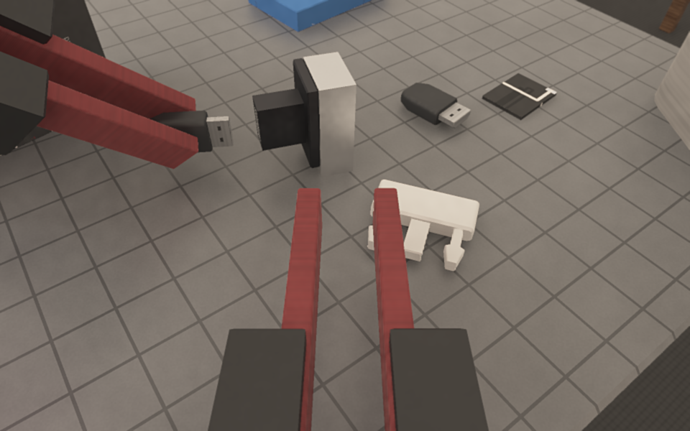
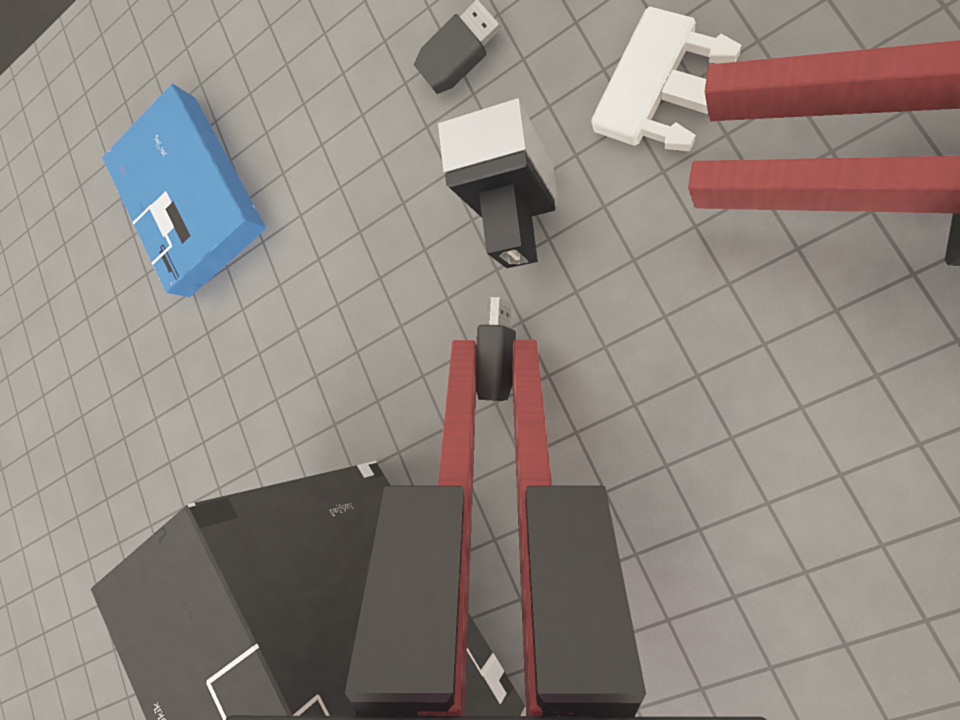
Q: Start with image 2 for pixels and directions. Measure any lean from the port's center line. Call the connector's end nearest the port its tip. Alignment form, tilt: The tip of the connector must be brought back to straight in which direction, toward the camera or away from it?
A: The tip must be brought back 3° away from the camera.
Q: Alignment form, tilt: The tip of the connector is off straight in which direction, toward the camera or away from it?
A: The tip is off straight by 3° toward the camera.
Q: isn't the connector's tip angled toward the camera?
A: yes
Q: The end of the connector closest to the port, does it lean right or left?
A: It leans right.
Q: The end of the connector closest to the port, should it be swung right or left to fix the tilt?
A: It should be swung left.
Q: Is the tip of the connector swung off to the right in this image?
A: Yes.
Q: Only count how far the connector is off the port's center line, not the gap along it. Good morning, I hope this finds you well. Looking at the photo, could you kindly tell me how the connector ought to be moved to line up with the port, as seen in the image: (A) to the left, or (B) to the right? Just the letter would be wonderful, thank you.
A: B
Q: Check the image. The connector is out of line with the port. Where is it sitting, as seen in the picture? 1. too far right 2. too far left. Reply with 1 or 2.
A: 2
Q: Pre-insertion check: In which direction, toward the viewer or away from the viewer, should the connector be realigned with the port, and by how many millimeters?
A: Toward the viewer, 9.5 mm
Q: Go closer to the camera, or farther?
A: Closer.
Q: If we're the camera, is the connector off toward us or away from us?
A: away from us
